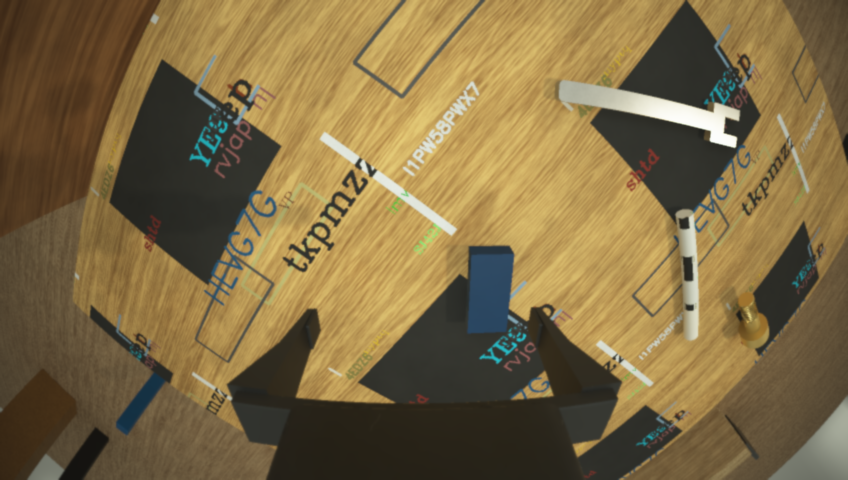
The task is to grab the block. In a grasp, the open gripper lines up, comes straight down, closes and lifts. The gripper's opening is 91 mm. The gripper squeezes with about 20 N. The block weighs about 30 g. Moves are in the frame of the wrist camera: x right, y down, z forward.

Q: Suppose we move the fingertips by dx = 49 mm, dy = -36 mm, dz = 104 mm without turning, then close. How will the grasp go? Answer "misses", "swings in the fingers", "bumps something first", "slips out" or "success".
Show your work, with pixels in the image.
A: Open fingertips: [428, 238] and [553, 237]
Their height above the table: 9 mm
Way in: clear.
Between the pads: nothing. They close 4 mm to the side of it.
Answer: misses

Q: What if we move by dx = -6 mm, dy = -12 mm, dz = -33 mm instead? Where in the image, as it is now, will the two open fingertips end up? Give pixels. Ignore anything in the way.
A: [276, 304] and [539, 303]

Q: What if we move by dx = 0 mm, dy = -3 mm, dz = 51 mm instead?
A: [344, 295] and [504, 294]

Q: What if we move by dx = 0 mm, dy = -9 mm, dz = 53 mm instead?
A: [344, 283] and [503, 282]
